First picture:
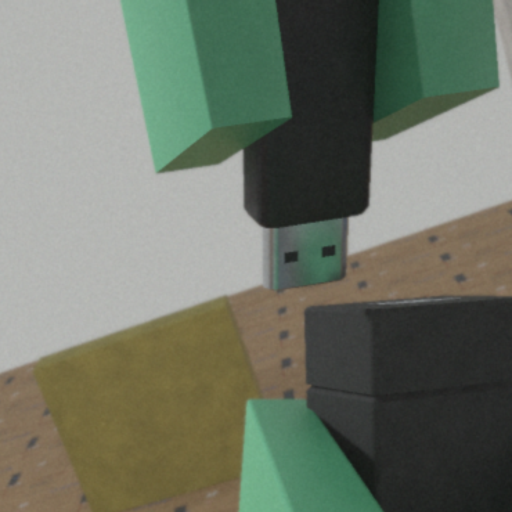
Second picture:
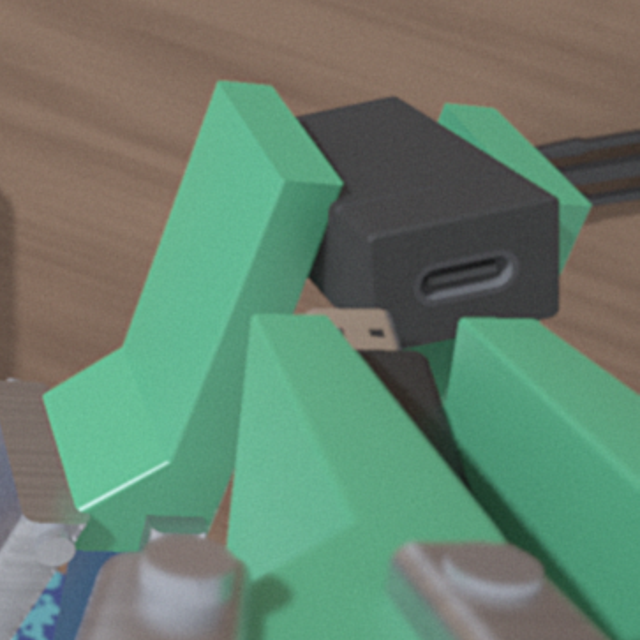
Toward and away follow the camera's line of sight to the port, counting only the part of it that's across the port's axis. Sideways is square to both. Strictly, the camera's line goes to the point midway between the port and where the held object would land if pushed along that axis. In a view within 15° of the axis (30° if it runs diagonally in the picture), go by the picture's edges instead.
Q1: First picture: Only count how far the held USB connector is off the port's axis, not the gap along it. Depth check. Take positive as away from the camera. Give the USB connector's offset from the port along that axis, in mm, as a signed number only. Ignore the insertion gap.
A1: -7
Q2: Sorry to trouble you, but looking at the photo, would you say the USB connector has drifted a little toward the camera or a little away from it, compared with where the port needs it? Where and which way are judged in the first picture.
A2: toward
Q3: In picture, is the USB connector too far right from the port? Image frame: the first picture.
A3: No
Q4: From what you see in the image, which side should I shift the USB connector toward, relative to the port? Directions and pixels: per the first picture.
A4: The right
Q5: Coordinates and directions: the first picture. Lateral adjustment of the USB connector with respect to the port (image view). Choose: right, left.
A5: Right
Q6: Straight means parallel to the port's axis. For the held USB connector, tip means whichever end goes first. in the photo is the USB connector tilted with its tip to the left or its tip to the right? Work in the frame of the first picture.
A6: left
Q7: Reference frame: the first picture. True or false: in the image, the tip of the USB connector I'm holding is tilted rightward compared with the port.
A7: False
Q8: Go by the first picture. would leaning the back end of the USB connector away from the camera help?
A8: yes
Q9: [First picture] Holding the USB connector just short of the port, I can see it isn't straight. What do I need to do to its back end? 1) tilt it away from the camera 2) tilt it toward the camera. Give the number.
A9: 1
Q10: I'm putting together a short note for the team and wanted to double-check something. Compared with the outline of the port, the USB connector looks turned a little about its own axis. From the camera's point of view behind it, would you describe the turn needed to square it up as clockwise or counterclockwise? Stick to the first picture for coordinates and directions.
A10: Counterclockwise
